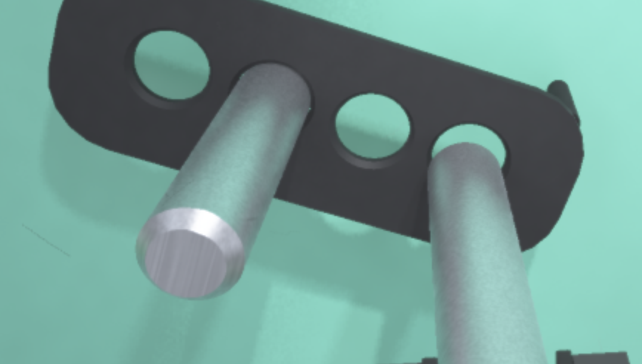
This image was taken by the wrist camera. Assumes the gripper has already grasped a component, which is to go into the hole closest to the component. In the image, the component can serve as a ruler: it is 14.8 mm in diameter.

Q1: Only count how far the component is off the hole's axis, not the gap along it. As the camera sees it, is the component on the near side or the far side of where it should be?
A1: the far side

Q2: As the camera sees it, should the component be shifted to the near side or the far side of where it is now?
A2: the near side

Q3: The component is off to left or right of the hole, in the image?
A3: Left

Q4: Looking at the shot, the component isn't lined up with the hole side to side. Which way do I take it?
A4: Right

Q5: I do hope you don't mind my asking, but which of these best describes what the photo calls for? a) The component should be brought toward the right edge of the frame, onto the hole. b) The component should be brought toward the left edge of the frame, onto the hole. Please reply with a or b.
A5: a

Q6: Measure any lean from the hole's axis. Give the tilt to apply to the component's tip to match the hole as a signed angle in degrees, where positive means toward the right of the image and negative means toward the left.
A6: +3°
